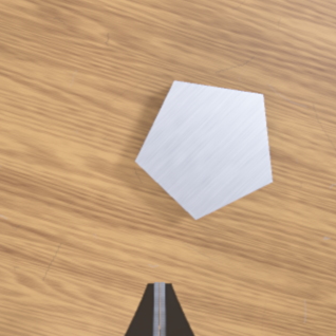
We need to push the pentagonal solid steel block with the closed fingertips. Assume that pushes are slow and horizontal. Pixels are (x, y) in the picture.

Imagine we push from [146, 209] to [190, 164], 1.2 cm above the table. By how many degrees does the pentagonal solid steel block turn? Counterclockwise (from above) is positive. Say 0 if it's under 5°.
0
